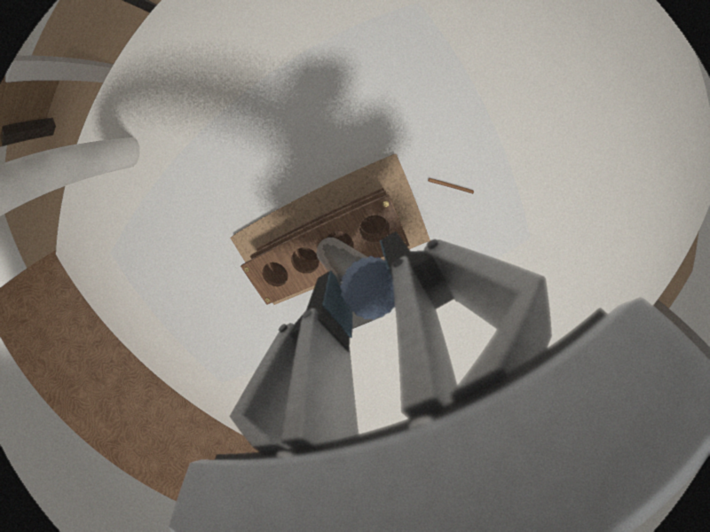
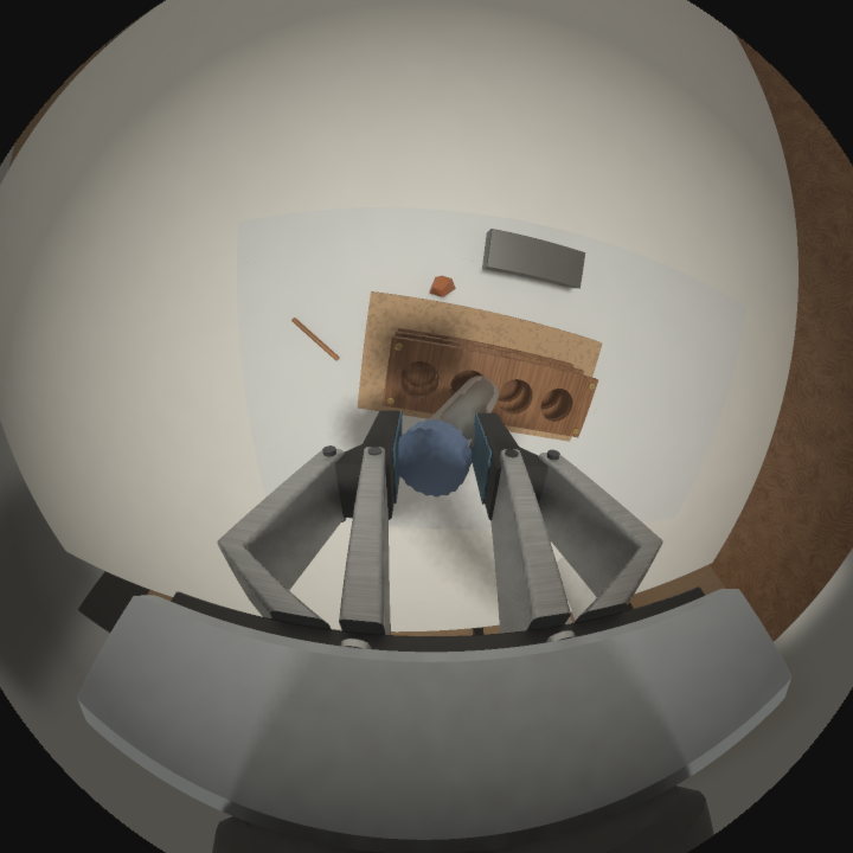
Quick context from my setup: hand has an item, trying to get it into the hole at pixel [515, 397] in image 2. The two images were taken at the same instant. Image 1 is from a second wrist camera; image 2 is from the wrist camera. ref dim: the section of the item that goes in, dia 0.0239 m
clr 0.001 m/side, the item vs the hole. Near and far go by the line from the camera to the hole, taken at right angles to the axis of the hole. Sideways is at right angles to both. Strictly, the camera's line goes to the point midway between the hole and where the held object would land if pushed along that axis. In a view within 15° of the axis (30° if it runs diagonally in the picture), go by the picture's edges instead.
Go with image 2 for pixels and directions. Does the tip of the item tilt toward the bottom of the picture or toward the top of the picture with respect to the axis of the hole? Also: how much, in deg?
2 degrees down
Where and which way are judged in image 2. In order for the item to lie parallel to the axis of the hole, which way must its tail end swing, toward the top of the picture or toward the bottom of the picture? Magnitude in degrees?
2 degrees down
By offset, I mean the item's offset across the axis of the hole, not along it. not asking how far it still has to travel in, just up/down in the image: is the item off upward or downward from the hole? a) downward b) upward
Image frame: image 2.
b
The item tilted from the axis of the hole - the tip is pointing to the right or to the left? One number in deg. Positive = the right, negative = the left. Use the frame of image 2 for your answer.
+21
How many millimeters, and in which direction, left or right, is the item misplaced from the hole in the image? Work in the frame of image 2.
25.7 mm, left
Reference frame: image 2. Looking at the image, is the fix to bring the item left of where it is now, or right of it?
The fix is to bring it right.
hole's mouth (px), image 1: (305, 260)
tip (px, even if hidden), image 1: (330, 251)
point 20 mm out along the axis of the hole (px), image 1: (300, 270)
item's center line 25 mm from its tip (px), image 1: (337, 257)
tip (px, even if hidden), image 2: (481, 393)
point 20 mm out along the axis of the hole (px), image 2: (523, 407)
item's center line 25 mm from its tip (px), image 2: (472, 404)
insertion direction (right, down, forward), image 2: [0.00, -0.42, 0.91]
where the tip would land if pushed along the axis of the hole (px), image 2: (479, 390)
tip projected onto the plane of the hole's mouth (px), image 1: (330, 249)
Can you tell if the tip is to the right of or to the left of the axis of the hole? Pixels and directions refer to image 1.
right
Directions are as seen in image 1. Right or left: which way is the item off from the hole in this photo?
It's off to the right.
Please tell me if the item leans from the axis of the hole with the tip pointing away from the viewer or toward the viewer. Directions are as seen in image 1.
away
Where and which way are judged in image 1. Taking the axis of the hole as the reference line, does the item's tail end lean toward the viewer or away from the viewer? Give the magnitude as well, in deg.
17 degrees toward
